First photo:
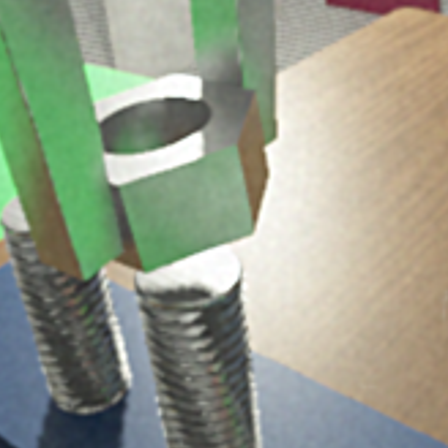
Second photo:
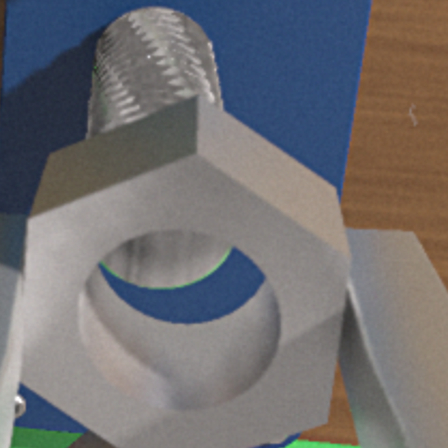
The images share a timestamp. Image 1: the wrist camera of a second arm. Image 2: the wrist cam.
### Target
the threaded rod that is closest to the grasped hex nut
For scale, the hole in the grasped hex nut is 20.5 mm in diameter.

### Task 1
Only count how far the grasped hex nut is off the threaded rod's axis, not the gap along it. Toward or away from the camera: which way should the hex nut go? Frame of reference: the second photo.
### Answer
Away from the camera

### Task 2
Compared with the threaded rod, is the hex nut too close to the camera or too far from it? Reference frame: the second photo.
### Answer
Too close

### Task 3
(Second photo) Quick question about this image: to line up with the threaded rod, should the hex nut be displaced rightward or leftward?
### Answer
It should be displaced leftward.

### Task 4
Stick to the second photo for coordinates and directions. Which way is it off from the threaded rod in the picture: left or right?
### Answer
Right

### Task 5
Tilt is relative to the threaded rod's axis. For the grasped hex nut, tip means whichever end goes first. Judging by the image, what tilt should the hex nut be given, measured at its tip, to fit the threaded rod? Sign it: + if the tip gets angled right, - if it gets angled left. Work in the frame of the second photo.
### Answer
-3°

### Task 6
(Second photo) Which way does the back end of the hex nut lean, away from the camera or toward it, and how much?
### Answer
Toward the camera, 4 degrees.

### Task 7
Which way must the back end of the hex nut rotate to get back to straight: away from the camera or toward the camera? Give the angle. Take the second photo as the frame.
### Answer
Away from the camera, 4°
